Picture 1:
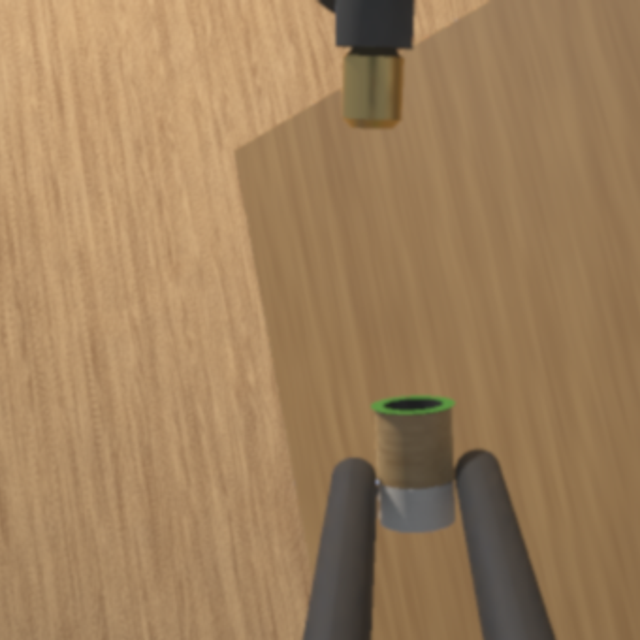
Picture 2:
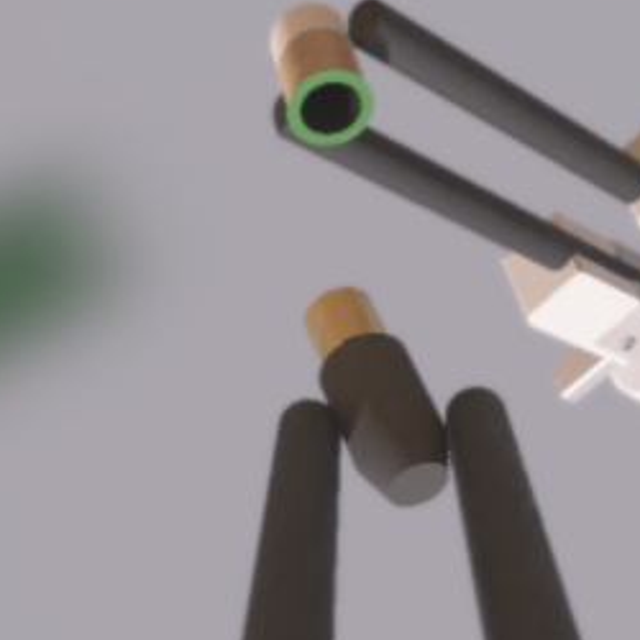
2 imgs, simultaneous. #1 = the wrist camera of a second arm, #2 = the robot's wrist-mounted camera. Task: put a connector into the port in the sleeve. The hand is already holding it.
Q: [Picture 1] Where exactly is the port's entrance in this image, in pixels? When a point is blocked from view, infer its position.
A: [412, 404]
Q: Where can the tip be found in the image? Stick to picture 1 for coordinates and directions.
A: [371, 128]
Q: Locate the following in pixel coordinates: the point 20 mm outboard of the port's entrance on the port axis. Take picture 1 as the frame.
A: [408, 301]
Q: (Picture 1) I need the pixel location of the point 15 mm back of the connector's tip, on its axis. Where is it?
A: [374, 41]
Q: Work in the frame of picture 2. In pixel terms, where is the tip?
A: [334, 307]
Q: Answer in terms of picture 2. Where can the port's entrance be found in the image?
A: [330, 108]
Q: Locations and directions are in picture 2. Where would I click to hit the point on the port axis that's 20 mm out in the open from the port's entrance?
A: [351, 175]
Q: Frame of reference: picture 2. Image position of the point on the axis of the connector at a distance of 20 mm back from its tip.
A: [376, 395]
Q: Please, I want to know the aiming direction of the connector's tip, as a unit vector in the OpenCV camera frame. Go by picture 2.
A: [-0.33, -0.71, 0.62]
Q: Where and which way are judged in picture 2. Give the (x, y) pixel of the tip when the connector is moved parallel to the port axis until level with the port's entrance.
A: [283, 113]
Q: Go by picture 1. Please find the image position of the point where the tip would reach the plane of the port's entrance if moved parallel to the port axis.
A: [385, 398]
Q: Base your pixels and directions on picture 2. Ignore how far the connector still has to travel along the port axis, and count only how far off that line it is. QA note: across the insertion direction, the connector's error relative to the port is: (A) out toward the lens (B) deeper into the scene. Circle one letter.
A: A
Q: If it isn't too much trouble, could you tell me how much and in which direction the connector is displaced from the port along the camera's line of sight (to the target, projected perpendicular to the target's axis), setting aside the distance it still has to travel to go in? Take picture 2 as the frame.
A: 2 mm toward the camera
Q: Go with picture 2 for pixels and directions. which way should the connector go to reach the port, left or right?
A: right
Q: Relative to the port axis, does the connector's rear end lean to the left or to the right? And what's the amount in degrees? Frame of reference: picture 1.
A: 5° right
